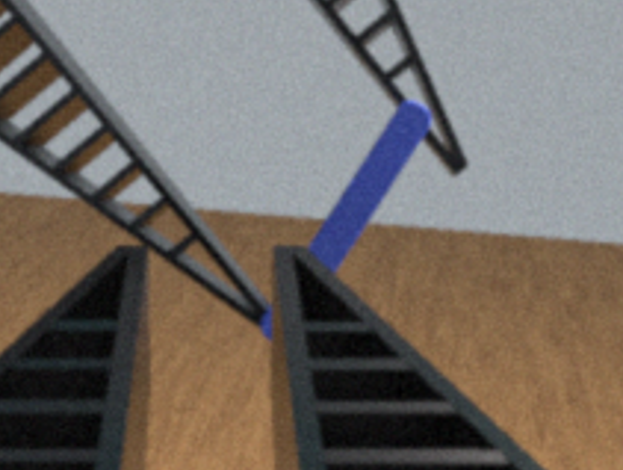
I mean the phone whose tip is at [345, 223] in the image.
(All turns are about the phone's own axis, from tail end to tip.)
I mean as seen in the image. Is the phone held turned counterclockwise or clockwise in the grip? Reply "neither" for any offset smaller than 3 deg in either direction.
Counterclockwise
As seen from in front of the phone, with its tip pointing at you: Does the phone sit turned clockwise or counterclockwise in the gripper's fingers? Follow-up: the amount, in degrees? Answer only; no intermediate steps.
Counterclockwise, 18 deg
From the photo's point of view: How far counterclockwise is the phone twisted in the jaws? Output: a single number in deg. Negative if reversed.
+18
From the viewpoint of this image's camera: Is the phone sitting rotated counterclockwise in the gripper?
Yes
